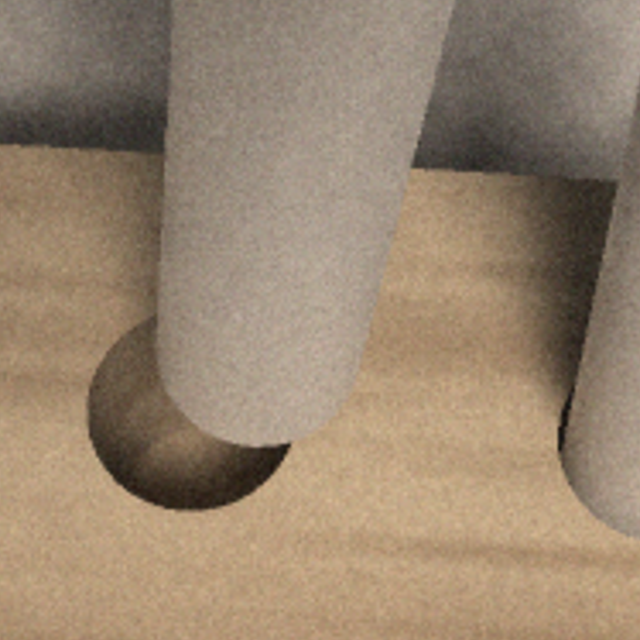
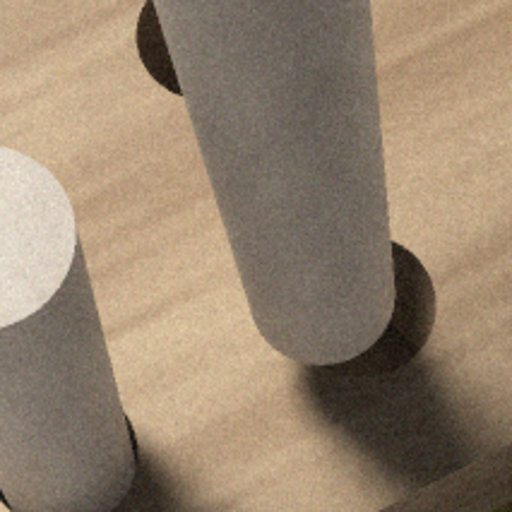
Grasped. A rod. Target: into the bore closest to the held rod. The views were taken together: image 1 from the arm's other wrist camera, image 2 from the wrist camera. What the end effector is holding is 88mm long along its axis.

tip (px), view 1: (258, 347)
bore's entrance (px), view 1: (192, 409)
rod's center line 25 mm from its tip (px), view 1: (280, 207)
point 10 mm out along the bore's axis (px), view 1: (184, 359)
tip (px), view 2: (321, 294)
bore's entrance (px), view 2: (360, 304)
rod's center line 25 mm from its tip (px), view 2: (303, 203)
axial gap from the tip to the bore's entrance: 11.7 mm
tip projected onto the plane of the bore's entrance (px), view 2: (318, 331)
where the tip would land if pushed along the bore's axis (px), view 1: (263, 406)

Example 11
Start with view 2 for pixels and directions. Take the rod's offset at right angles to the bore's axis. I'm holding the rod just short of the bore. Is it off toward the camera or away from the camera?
It's off toward the camera.

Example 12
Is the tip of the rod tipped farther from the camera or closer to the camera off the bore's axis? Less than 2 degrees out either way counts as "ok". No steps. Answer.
ok

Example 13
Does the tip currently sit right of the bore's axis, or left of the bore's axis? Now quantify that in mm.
3.7 mm left

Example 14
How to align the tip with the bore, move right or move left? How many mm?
3.7 mm right

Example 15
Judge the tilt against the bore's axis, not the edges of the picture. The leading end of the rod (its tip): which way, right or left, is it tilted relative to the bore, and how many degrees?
Right, 4°

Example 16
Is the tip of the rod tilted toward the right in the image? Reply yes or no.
yes

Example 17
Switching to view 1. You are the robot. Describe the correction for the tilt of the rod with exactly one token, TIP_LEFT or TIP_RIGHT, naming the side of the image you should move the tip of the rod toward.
TIP_RIGHT

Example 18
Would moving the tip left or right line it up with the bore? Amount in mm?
4.8 mm left
